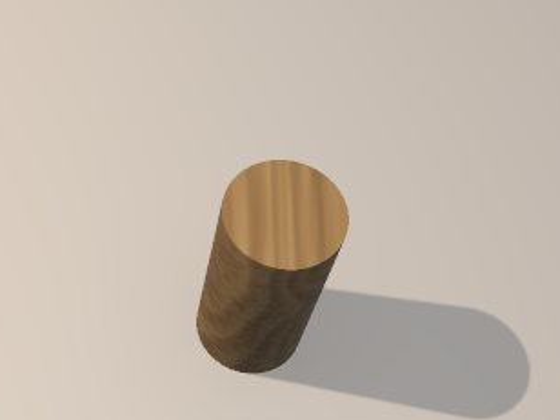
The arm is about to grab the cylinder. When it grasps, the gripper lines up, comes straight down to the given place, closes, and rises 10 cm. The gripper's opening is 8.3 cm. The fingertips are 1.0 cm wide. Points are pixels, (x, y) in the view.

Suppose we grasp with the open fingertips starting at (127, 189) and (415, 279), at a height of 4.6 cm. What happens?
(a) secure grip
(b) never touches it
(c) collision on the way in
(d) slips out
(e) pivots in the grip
a
